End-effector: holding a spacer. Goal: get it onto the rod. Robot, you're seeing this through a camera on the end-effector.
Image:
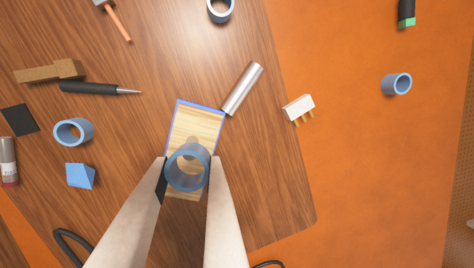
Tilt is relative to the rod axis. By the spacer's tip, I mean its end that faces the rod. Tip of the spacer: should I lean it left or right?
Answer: Left.

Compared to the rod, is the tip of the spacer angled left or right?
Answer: Right.

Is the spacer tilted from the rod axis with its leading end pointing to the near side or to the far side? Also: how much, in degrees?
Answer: 0°

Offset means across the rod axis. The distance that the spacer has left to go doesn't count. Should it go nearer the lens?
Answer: No

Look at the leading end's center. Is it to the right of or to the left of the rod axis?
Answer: Right

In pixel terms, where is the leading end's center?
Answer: (192, 160)

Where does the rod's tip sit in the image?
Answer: (189, 154)

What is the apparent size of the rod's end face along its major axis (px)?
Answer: 11 px

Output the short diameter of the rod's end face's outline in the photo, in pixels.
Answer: 10 px

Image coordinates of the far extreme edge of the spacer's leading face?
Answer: (189, 178)

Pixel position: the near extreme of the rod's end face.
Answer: (190, 149)

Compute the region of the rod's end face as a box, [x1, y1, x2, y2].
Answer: [184, 149, 195, 159]

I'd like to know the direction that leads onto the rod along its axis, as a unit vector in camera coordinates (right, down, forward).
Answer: [-0.17, -0.23, 0.96]

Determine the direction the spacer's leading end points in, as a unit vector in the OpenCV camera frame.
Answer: [-0.06, -0.20, 0.98]

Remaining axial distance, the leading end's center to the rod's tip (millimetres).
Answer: Can't tell exactly from this far: probably 24 to 43 mm. A closer look would help.

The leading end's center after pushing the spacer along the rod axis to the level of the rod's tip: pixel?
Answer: (194, 148)
